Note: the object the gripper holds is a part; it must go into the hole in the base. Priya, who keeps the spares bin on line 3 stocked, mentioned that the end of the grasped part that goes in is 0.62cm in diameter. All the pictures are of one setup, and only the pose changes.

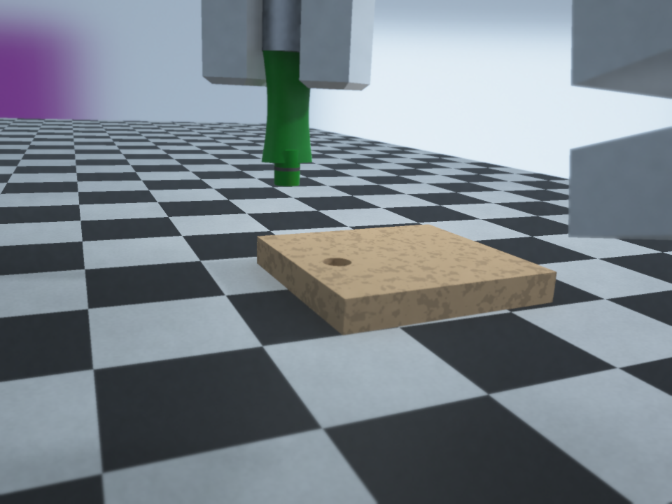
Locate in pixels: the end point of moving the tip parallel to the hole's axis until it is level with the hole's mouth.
(285, 248)
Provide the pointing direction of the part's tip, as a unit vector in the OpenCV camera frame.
[-0.04, 0.96, 0.26]

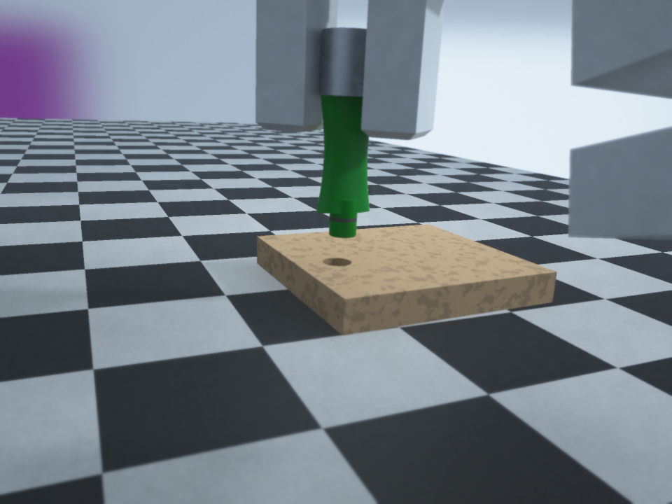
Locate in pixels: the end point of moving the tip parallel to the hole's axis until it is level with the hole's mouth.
(341, 264)
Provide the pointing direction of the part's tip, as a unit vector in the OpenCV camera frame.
[-0.04, 0.97, 0.25]

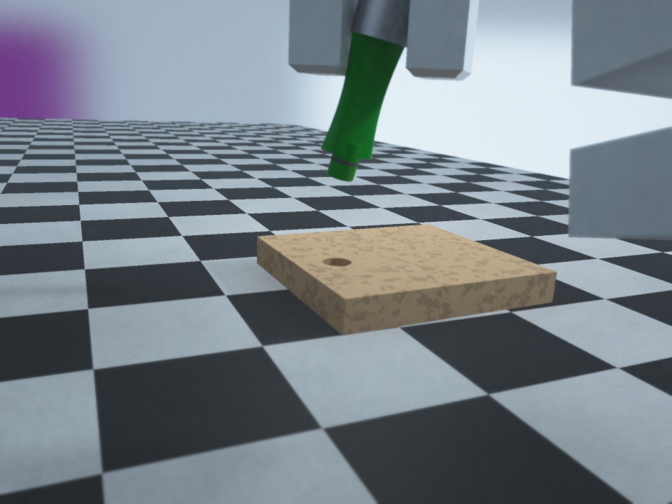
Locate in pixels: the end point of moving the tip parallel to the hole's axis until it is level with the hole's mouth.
(336, 260)
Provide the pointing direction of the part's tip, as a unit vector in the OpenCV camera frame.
[-0.27, 0.91, 0.33]
